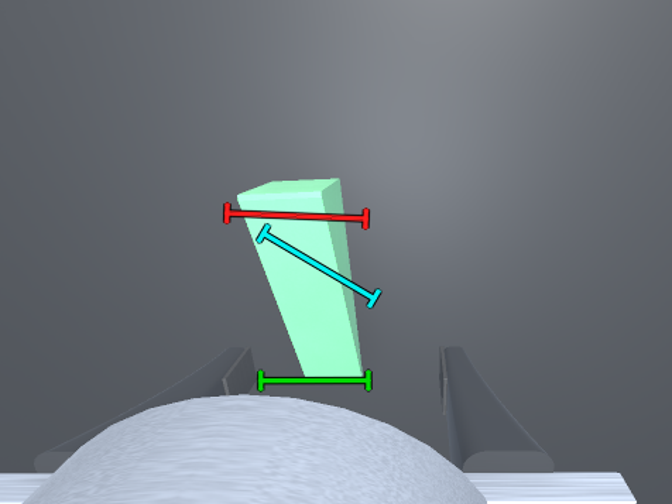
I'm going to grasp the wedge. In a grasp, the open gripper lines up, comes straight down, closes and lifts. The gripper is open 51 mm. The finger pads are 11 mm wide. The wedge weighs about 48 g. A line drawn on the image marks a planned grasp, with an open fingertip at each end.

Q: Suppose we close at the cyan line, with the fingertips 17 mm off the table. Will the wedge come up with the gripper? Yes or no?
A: No
